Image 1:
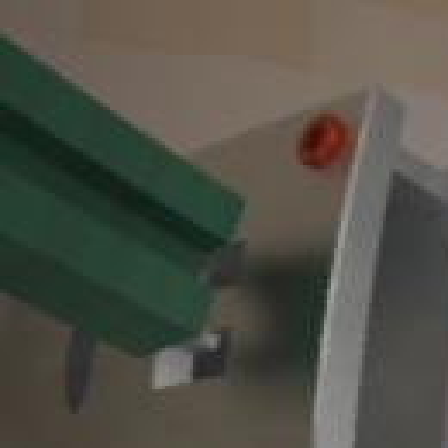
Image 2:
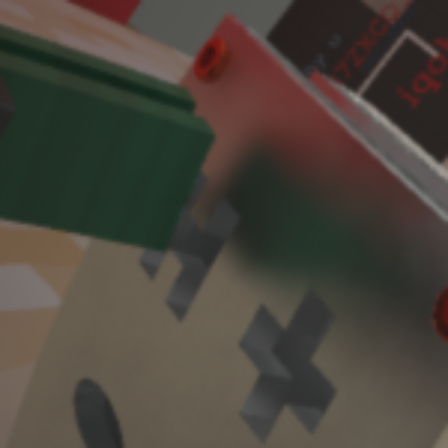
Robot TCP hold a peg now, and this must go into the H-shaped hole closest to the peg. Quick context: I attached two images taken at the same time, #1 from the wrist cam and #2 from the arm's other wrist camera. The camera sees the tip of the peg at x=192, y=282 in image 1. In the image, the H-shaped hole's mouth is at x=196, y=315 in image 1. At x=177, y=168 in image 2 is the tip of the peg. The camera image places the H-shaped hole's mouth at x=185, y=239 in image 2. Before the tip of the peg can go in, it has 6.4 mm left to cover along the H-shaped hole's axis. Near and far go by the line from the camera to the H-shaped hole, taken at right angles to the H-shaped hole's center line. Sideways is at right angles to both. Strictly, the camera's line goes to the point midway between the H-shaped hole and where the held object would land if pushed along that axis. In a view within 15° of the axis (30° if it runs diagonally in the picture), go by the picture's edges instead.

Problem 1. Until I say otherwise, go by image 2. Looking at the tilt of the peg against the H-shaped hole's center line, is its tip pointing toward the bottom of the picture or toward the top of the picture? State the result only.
up

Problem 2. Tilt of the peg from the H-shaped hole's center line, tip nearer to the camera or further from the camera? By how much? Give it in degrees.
12.1° nearer

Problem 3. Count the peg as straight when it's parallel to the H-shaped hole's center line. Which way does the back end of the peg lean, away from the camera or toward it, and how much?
Away from the camera, 12.1 degrees.

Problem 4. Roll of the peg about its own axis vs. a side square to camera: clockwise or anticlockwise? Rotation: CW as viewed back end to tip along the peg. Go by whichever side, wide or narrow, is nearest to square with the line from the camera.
clockwise

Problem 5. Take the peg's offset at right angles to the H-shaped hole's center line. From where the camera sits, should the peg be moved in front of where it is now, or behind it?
behind

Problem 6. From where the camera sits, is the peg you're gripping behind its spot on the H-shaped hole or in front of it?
In front
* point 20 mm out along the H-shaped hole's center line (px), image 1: x=52, y=265
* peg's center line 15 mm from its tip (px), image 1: x=76, y=216
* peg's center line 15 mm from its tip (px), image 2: x=65, y=136
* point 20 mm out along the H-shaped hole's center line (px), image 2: x=57, y=197
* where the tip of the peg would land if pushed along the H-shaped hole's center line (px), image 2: x=214, y=183
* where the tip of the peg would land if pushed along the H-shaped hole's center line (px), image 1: x=236, y=298
